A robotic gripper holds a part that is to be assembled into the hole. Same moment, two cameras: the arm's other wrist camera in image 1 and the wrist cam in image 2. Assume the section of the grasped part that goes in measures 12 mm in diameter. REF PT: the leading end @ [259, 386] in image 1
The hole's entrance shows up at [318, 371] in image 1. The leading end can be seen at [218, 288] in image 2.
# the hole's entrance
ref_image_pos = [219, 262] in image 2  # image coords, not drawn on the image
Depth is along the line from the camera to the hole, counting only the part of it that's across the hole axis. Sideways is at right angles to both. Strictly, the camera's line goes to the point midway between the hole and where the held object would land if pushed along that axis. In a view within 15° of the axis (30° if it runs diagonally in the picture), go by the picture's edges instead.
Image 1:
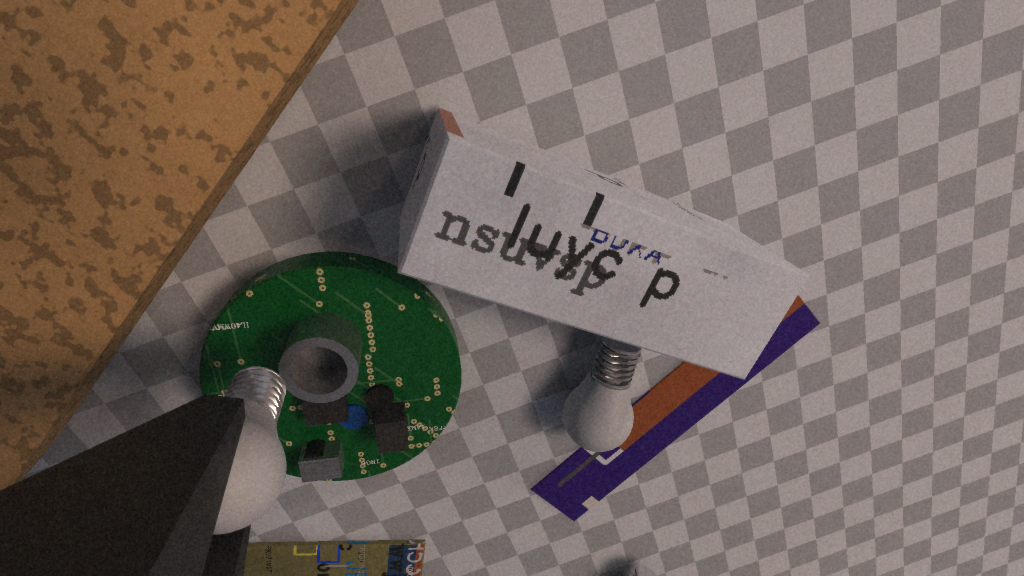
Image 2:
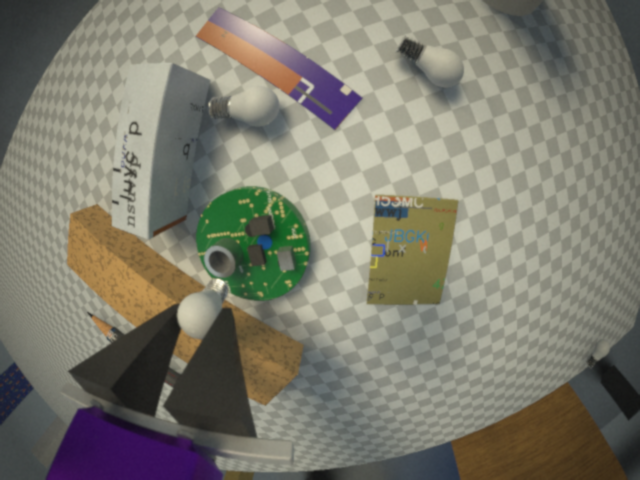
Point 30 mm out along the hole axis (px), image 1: [296, 457]
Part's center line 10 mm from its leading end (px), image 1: [247, 417]
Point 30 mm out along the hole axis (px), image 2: [191, 290]
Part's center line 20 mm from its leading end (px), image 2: [204, 309]
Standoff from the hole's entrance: 6.5 mm
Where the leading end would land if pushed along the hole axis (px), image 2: [223, 282]
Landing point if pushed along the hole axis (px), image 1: [265, 370]
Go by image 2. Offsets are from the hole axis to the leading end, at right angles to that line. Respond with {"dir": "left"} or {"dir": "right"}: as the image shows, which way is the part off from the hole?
{"dir": "right"}
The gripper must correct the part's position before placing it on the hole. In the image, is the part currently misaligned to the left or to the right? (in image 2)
To the right
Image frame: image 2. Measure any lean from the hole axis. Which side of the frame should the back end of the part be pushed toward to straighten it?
Left
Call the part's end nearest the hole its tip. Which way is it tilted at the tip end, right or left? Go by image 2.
left
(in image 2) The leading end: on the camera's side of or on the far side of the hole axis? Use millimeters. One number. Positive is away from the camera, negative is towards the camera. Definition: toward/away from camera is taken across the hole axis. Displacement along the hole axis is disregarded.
7.9
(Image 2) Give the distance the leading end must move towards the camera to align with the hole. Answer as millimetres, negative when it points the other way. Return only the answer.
7.9
